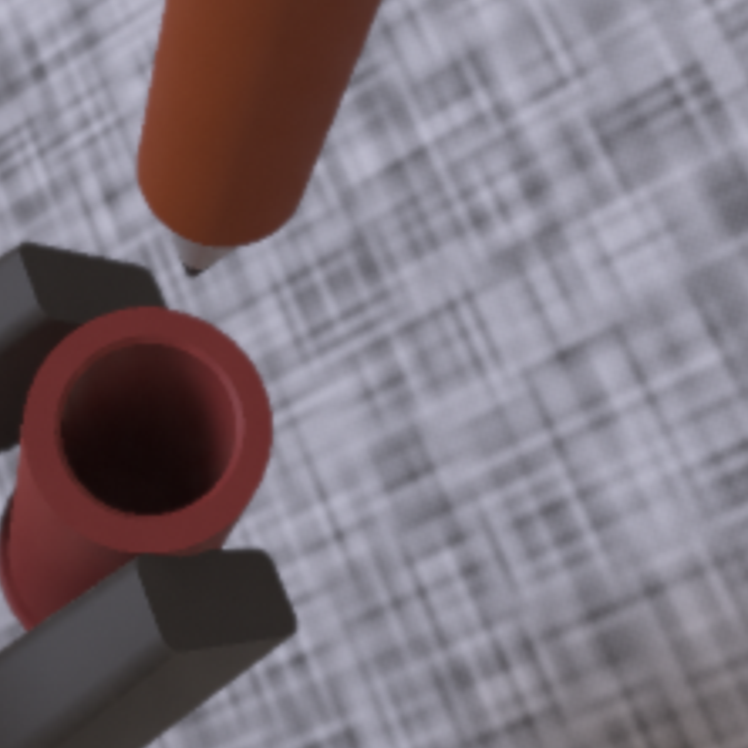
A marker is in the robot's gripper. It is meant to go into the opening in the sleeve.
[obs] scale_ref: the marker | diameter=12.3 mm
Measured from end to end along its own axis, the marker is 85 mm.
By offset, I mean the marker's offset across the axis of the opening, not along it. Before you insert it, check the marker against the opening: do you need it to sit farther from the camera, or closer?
Closer
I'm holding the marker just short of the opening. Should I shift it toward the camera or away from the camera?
I should shift it toward the camera.
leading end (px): (192, 270)
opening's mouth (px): (150, 425)
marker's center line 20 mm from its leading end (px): (224, 160)
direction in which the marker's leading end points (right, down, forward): [-0.20, 0.52, 0.83]
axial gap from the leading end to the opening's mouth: 23.6 mm
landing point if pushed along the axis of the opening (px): (160, 367)
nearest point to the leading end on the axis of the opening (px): (182, 335)
